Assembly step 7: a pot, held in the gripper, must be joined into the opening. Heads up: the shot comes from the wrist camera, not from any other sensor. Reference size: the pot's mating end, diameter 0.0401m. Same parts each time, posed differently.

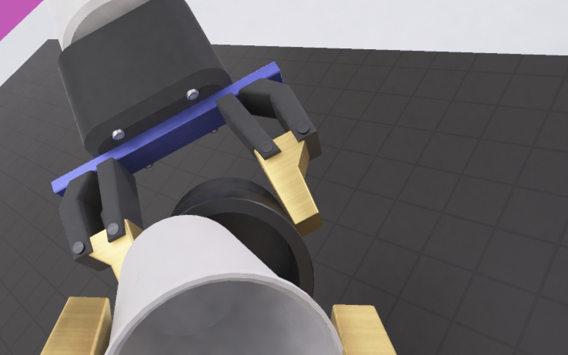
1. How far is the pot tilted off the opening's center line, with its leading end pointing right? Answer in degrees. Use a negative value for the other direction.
-13
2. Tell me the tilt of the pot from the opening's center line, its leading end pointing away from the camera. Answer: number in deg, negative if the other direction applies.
-4
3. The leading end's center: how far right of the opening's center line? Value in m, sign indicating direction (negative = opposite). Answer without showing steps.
-0.0150
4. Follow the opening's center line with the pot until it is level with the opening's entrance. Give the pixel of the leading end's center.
(186, 267)

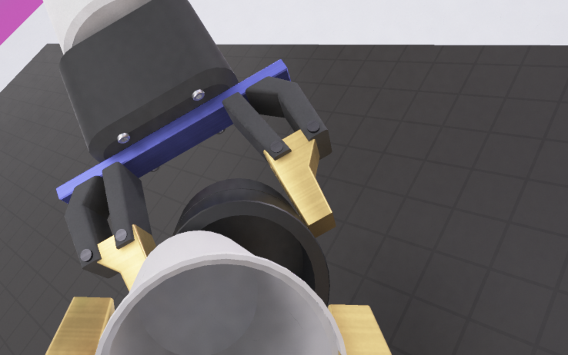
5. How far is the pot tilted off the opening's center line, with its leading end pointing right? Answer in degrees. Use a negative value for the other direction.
-8
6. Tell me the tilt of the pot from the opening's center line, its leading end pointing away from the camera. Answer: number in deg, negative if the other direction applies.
3
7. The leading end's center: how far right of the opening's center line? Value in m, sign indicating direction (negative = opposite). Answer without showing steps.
-0.0147
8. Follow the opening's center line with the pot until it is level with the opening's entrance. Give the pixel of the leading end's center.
(198, 289)

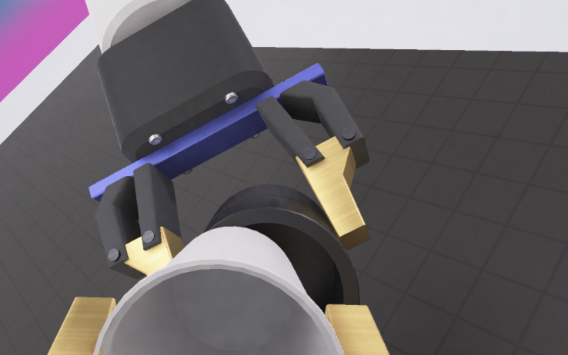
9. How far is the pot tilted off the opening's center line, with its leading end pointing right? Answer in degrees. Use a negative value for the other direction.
-1
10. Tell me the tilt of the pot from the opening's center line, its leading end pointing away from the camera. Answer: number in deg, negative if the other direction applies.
0
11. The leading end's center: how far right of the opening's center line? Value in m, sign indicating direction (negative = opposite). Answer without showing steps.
-0.0113
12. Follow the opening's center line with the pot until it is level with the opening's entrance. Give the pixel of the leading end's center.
(233, 289)

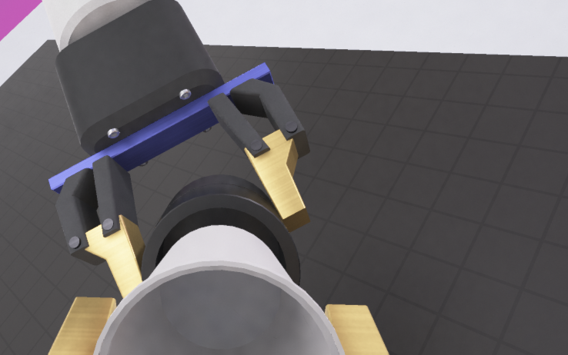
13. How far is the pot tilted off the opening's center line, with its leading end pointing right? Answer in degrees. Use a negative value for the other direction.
0
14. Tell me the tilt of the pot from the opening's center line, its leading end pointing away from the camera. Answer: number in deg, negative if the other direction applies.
0
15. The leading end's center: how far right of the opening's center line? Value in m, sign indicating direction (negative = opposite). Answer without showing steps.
0.0000
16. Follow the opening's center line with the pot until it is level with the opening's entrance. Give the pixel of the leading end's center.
(220, 273)

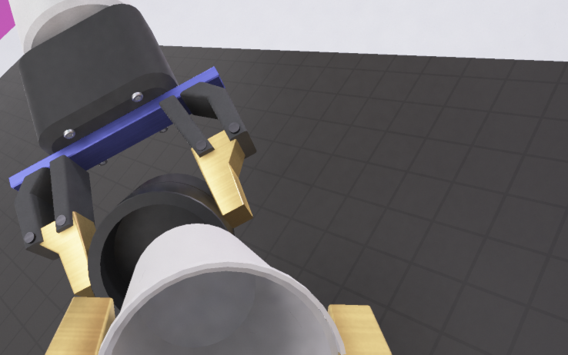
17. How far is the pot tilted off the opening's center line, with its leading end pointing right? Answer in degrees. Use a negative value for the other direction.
-9
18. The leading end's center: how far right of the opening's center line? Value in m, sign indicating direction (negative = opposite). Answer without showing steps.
0.0130
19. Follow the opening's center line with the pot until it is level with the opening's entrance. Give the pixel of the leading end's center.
(199, 263)

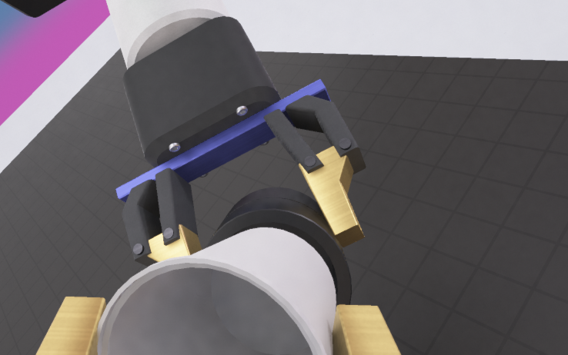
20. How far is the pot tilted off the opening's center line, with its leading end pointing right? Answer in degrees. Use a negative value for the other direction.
10
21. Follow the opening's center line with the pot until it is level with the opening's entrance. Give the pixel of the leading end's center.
(273, 267)

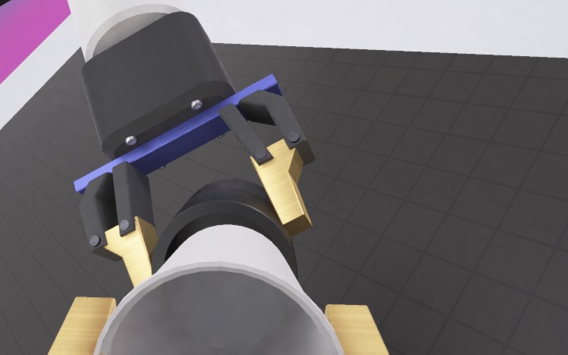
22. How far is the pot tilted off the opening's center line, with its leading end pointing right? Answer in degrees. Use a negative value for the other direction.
-2
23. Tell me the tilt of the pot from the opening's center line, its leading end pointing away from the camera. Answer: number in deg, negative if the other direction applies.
1
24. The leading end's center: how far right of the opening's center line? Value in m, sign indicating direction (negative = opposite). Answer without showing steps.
0.0030
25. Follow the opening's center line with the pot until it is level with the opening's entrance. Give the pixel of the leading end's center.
(234, 259)

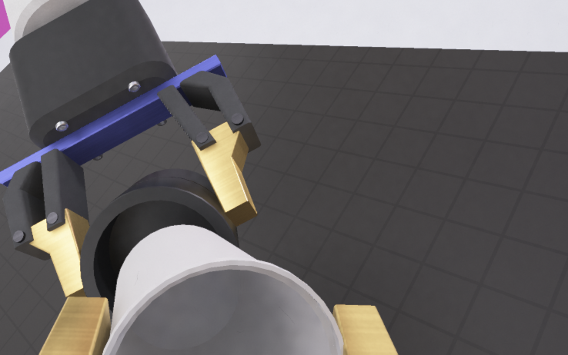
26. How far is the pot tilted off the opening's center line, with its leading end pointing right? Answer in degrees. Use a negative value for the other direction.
-14
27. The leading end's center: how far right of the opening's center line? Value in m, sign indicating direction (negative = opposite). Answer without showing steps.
0.0087
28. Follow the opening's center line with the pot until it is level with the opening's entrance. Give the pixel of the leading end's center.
(184, 275)
